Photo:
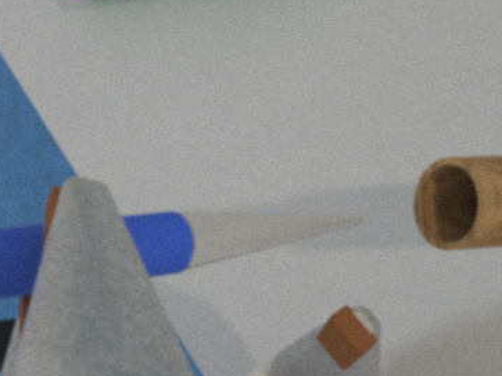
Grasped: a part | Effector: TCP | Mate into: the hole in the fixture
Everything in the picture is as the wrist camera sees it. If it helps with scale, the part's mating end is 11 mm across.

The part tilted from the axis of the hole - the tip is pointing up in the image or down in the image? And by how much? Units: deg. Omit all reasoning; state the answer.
3° up

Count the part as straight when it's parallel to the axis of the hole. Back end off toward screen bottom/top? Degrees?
Toward screen bottom, 3°

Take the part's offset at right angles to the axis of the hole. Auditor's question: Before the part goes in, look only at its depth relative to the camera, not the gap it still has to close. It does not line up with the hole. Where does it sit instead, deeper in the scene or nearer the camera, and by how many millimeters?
Deeper in the scene, 13 mm

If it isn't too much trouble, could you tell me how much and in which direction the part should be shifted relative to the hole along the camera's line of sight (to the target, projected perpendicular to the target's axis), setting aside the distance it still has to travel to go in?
13 mm toward the camera

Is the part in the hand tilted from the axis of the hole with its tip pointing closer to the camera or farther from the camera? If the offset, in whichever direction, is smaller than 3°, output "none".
Farther

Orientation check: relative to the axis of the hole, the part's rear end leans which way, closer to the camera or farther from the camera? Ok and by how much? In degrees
10° closer

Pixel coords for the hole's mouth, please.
(447, 204)

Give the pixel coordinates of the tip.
(359, 219)

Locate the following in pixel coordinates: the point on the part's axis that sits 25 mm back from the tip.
(269, 230)

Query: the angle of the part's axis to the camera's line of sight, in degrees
42

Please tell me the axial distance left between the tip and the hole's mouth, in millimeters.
11

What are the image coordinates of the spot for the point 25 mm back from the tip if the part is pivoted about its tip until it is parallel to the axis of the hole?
(256, 225)

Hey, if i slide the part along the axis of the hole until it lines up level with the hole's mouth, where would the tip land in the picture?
(402, 217)
